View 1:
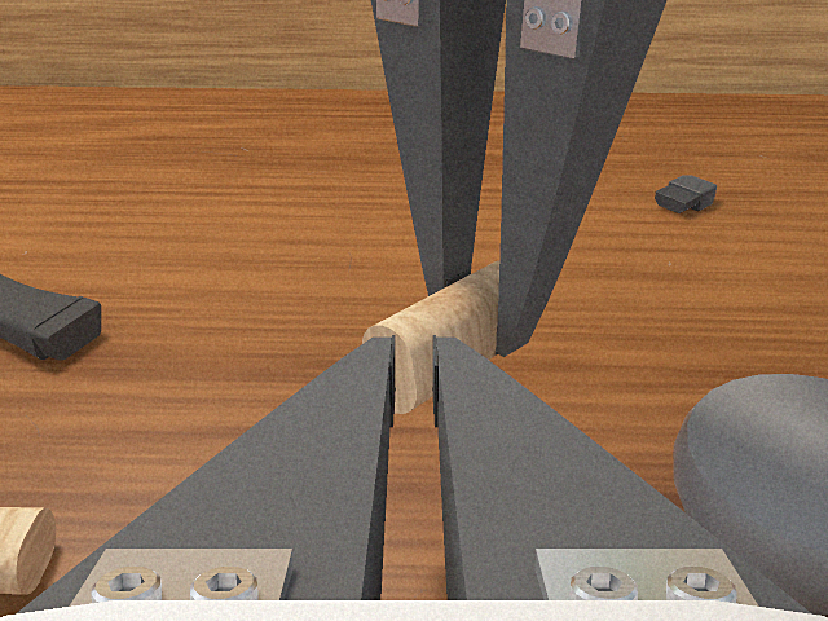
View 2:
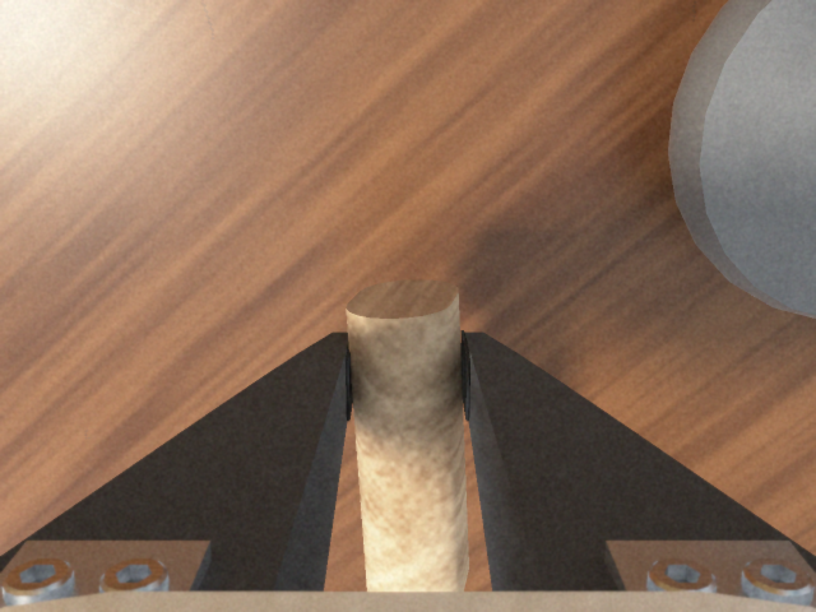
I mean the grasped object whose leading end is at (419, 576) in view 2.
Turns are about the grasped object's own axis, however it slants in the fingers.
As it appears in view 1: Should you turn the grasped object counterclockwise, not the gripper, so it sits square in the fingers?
No
